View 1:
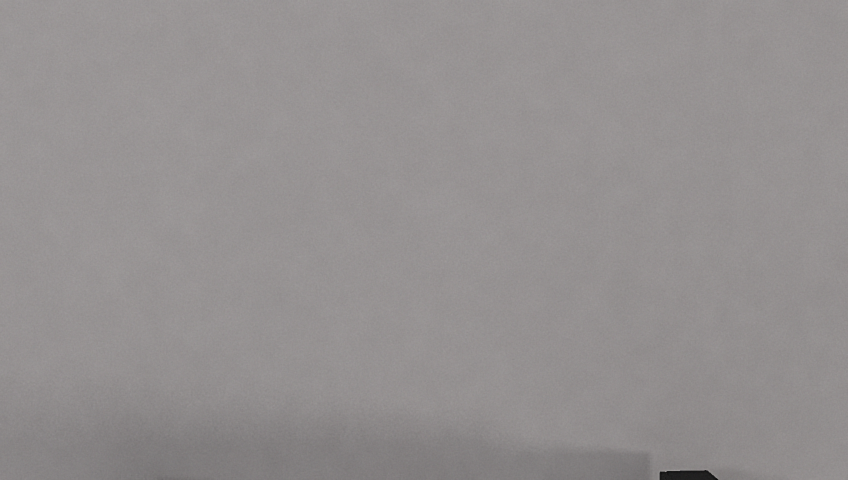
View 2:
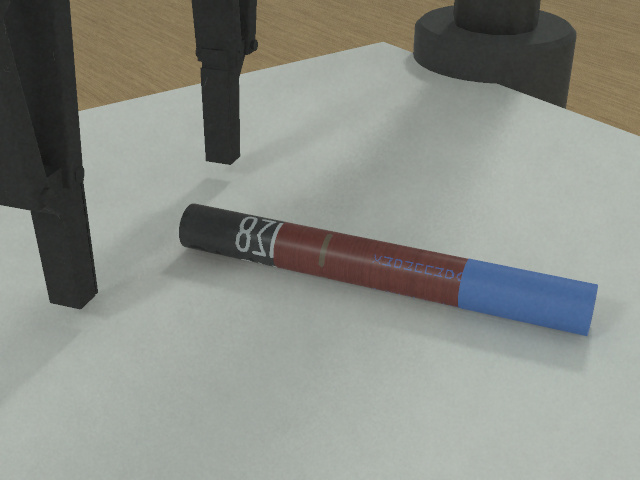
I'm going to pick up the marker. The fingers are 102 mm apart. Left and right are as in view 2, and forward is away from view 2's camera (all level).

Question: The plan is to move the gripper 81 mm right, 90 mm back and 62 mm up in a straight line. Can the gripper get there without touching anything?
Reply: Yes
